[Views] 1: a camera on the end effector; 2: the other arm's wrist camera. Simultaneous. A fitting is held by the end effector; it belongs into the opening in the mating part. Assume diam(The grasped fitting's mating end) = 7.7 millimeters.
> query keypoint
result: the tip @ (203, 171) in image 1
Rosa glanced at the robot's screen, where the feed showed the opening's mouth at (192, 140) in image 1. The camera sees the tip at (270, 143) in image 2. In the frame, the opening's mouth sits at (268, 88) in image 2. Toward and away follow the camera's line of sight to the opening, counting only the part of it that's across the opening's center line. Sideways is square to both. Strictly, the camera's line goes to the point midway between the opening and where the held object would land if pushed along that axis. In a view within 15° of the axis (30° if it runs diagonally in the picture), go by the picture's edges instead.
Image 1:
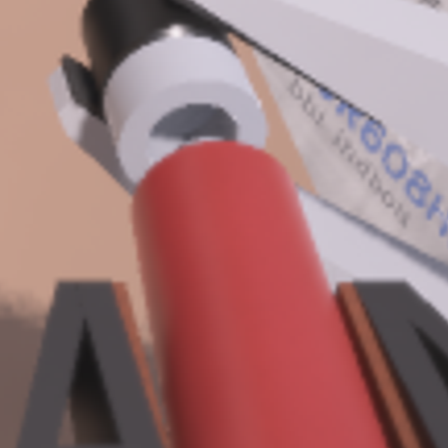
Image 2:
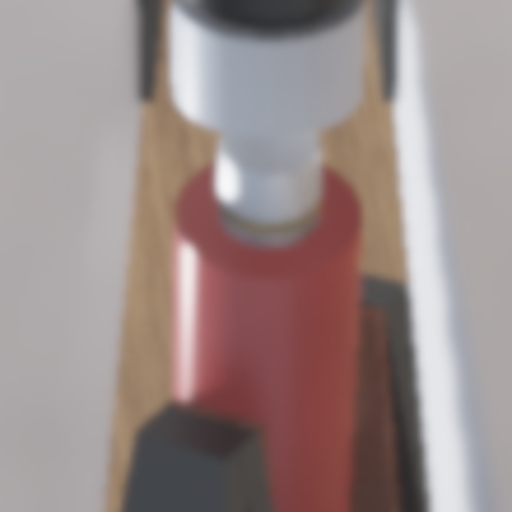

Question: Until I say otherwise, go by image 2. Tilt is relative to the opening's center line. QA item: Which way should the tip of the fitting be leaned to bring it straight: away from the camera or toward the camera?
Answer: The tip should be leaned 8° away from the camera.

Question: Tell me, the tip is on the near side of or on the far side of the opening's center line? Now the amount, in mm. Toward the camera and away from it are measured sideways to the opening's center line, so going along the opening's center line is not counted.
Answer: Near side, 0.1 mm
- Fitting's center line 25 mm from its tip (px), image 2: (264, 386)
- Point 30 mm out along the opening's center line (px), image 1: (276, 358)
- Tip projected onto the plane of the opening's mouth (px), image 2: (270, 88)
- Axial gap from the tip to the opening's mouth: 4.7 mm
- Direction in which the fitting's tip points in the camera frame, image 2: [0.01, -0.87, -0.50]
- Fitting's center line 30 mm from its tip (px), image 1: (254, 371)
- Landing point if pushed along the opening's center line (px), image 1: (192, 142)
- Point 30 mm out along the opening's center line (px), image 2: (268, 420)

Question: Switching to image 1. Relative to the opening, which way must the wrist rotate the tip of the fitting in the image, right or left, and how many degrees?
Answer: Left, 3 degrees

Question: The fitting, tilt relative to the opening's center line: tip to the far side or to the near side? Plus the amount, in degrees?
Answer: Far side, 8 degrees

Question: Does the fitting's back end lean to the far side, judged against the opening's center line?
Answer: No
